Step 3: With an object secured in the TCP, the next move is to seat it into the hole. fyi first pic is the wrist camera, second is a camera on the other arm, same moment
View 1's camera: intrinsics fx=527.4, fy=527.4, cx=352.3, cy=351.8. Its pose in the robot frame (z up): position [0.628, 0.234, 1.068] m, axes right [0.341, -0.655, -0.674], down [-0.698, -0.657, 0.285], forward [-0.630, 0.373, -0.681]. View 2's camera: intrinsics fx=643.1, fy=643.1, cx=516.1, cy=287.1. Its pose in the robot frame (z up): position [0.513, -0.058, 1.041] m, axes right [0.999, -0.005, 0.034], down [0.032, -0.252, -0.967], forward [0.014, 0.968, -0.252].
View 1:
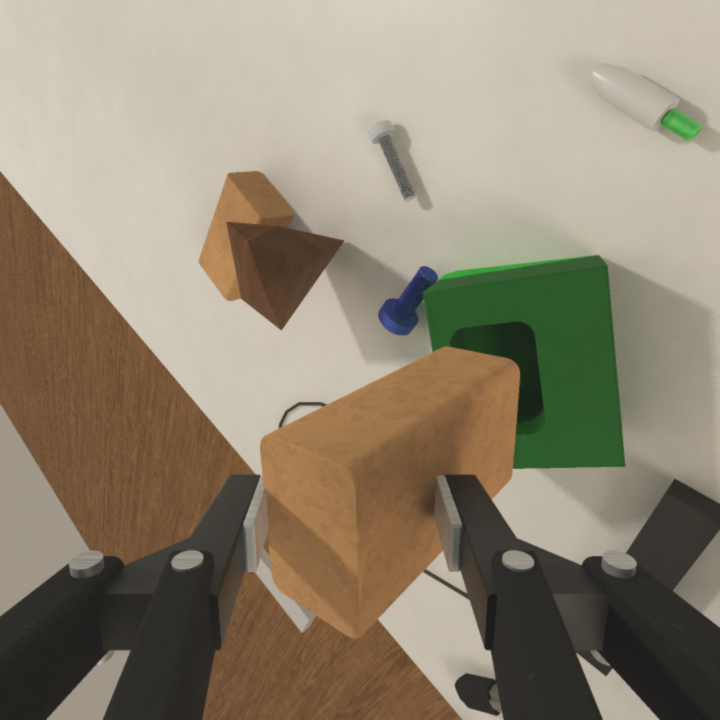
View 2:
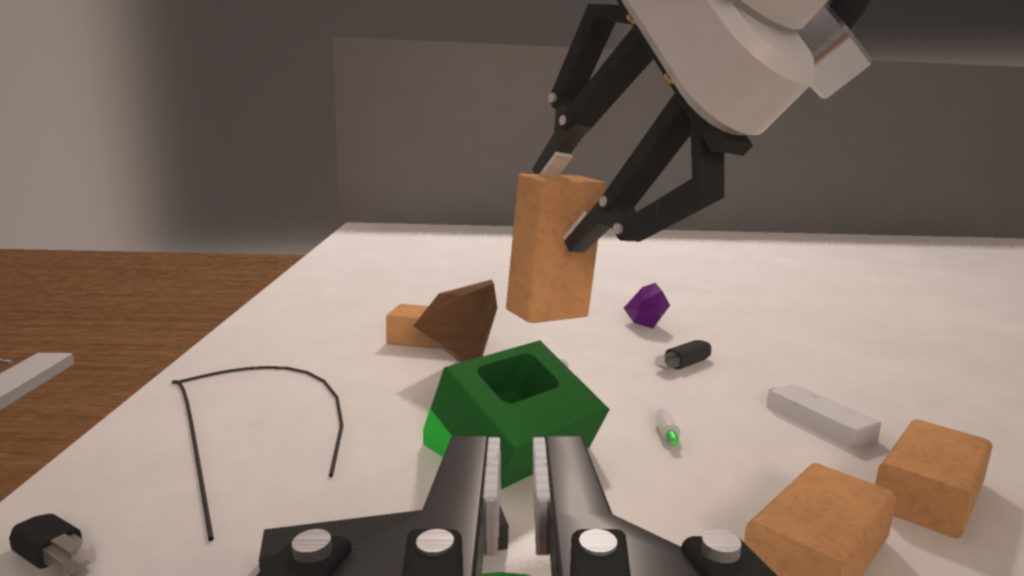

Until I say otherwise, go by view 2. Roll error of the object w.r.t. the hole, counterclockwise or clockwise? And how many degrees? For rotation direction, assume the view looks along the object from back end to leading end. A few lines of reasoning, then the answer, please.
Across its leading end, its midline runs from (516, 315) to (575, 309)
Matched to the hole, that would run from (520, 317) to (571, 307)
So it's rolled about 11° clockwise
So: 11° clockwise

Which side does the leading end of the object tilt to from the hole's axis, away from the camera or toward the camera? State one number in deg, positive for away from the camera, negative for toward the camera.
-13

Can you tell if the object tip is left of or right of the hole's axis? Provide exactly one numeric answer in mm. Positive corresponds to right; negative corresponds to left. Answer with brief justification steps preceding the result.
Leading end at (547, 312), hole at (518, 377)
Gap along the axis ≈ 41.6 mm
Pushed straight in, it lands at (521, 372)
Its miss has a component of 1.1 px right
Scale that way ≈ 1.86 px/mm
Offset = 1.1 / 1.86 = 0.6 mm
So: 0.6

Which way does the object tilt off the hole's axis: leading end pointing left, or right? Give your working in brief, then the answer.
Leading end at (547, 312)
50 mm back along its center line: (558, 215)
If it were straight, that would be at (581, 228)
The difference has a component of 27.5 px left
At about 2.09 px/mm, that's 27.5 / 2.09 = 13.2 mm
Its back end leans asin(13.2 / 50) = 15° that way, so its leading end points right
So: Right

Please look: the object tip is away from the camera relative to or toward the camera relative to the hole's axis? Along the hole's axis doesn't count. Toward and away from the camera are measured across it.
Away

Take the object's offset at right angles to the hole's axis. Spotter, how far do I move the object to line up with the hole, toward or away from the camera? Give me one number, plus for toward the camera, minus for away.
+4.7 mm
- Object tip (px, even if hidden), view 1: (474, 414)
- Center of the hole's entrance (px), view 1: (496, 381)
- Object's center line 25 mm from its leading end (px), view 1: (427, 448)
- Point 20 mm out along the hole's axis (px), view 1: (491, 401)
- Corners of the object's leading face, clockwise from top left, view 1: (439, 345), (520, 361), (510, 484), (436, 458)
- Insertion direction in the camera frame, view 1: [0.33, -0.27, 0.90]
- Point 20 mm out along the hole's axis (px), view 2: (530, 348)
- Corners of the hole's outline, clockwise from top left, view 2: (472, 368), (529, 351), (563, 385), (506, 405)
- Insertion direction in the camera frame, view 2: [-0.30, 0.80, 0.51]
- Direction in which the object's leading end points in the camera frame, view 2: [-0.10, 0.96, 0.28]
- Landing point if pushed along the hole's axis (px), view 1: (488, 370)

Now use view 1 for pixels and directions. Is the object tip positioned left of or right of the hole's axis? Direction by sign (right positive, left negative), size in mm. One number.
-3.7

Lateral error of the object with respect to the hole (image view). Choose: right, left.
Left
